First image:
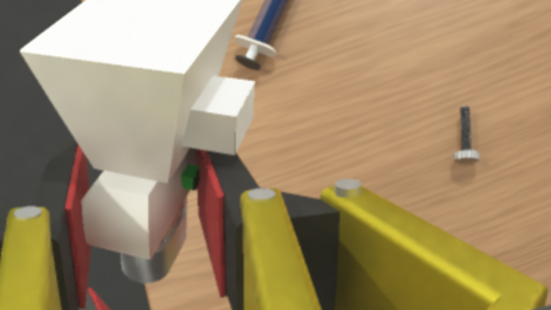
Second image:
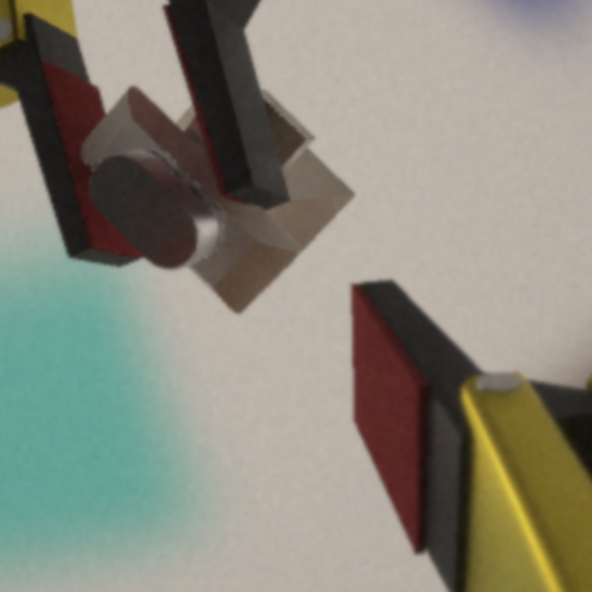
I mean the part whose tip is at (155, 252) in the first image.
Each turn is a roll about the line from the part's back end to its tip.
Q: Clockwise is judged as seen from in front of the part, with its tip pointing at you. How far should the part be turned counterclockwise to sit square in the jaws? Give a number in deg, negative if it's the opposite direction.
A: -25

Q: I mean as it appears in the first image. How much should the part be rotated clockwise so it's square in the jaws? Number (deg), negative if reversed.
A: -25

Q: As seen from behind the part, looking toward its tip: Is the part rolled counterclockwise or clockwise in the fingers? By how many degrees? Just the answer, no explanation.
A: clockwise, 25 degrees

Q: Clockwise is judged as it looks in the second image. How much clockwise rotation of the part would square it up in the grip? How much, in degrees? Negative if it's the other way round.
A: 25
